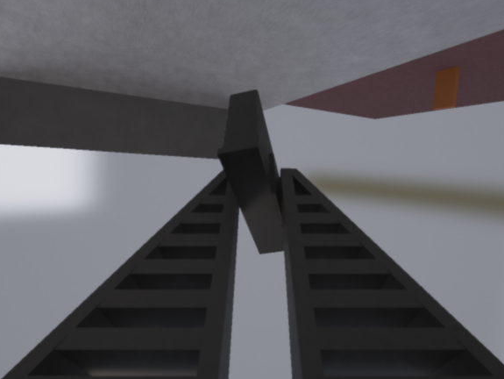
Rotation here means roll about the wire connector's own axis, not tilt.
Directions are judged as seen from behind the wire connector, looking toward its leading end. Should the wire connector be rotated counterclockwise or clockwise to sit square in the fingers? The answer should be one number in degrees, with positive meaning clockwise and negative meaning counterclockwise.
13
